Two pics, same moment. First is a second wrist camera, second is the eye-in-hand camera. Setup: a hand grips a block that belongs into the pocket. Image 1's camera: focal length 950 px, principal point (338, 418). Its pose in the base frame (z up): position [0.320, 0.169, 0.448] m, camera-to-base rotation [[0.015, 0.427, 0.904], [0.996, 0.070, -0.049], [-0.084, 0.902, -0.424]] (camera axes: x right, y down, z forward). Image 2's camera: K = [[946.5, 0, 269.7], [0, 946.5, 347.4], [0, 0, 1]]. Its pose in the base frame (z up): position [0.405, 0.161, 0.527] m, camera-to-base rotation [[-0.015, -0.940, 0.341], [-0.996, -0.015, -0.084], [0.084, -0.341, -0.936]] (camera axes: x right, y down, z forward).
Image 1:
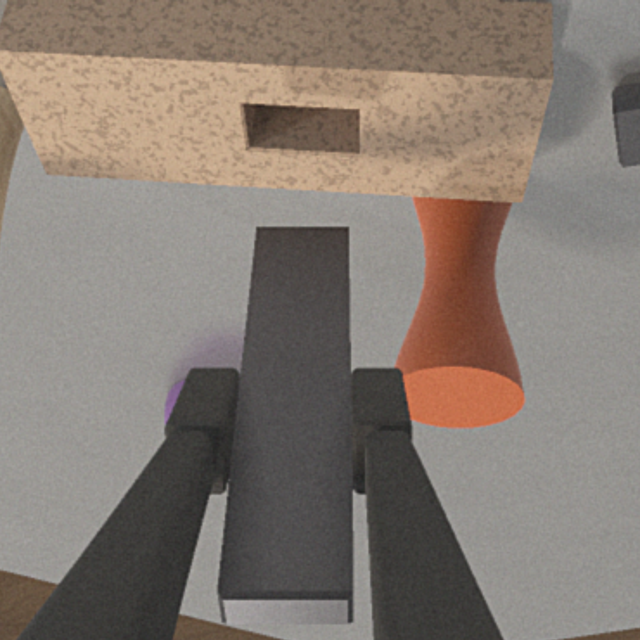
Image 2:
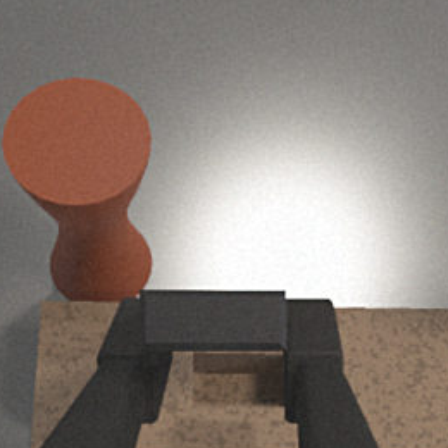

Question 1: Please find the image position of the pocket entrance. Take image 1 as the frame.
(302, 131)

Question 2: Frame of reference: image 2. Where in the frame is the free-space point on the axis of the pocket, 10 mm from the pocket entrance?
(245, 365)

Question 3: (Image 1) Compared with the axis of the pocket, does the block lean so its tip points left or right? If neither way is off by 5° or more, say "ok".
ok

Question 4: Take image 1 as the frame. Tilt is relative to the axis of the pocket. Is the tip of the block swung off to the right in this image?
No.

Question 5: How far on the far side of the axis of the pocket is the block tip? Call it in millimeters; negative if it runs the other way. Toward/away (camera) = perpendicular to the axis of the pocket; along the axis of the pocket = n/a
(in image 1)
1.0

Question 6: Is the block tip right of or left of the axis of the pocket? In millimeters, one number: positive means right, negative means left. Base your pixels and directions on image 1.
3.0

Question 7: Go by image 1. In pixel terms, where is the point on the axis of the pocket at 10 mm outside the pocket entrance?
(297, 168)

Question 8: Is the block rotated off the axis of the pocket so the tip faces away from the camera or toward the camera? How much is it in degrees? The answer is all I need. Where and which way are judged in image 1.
Away, 20°

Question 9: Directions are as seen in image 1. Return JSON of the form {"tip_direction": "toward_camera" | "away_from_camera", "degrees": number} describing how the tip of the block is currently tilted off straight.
{"tip_direction": "away_from_camera", "degrees": 20}

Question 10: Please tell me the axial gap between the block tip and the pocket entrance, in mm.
27.0 mm

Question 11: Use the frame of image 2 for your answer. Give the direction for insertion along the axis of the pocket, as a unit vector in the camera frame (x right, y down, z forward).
[-0.08, 0.34, 0.94]

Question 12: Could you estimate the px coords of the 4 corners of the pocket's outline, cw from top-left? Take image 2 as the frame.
(193, 351), (292, 353), (293, 405), (192, 404)

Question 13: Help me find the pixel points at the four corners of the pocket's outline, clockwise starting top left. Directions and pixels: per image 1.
(242, 105), (359, 111), (359, 156), (248, 149)

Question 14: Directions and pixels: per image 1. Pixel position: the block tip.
(303, 239)

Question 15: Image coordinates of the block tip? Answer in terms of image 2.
(237, 334)

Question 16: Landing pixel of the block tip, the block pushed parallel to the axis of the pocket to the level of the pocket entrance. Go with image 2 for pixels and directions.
(231, 373)

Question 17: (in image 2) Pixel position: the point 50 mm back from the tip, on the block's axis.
(226, 327)

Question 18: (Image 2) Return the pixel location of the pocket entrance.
(243, 378)

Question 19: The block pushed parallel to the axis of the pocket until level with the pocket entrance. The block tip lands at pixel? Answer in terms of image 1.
(315, 136)

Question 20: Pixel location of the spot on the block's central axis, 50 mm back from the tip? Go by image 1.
(295, 414)

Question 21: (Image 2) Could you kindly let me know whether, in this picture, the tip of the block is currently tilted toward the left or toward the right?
The tip is tilted toward the right.

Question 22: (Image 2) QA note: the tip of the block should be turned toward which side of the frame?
Left
